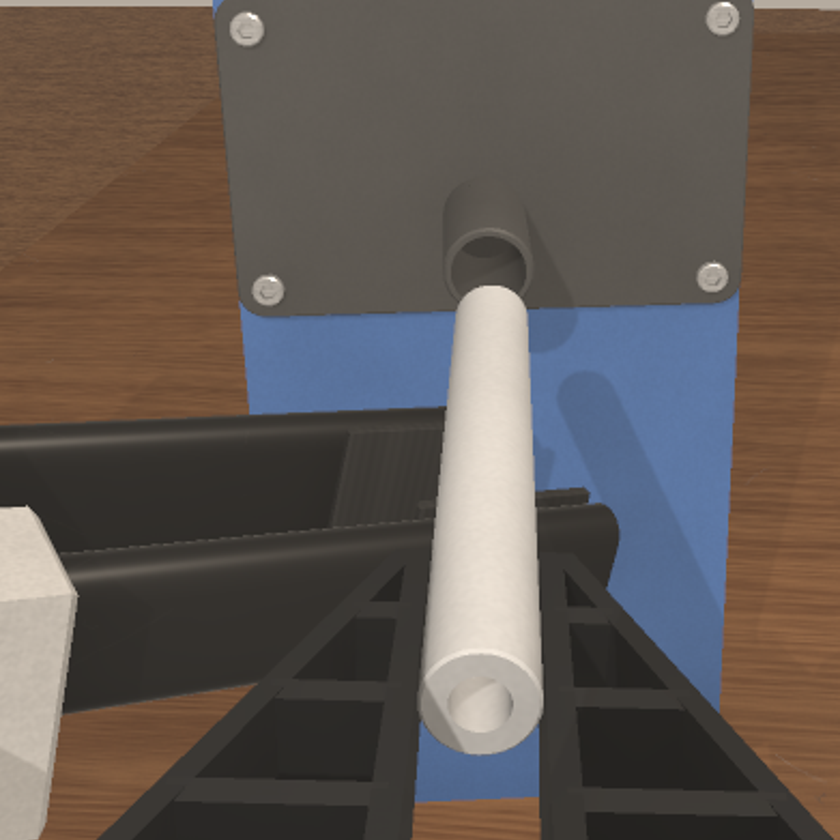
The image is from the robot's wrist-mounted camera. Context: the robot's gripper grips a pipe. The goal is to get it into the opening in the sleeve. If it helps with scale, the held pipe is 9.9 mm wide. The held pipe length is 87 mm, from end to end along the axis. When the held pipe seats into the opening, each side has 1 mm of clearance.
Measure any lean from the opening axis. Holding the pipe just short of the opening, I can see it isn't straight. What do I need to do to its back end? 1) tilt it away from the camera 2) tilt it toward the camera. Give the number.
1

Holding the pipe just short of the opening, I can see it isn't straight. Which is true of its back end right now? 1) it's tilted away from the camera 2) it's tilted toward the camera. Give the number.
2

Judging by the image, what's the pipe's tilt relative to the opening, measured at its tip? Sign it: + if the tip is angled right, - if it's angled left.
2°

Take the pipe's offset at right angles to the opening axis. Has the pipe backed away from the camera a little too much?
No

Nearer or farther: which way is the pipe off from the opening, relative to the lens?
Nearer
